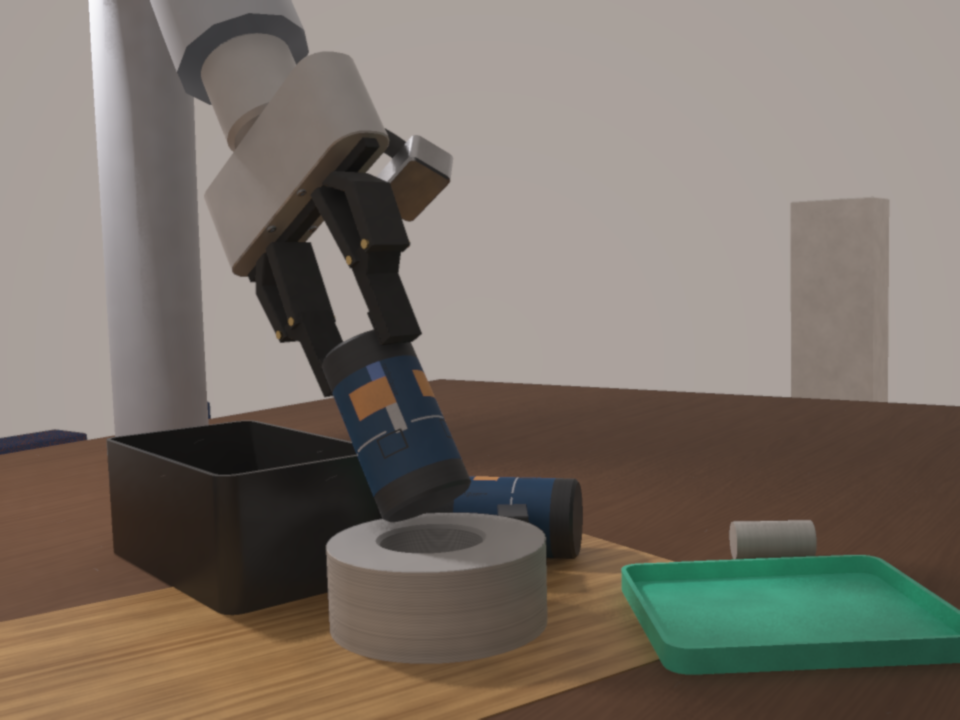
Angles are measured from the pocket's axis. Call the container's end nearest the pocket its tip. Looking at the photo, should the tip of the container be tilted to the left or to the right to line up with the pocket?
To the left.

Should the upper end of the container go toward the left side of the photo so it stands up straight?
No

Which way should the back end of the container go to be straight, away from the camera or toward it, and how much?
Toward the camera, 24 degrees.

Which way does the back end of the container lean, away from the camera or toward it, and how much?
Away from the camera, 24 degrees.

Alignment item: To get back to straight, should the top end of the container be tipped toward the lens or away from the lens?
The top end should be tipped 24° toward the lens.
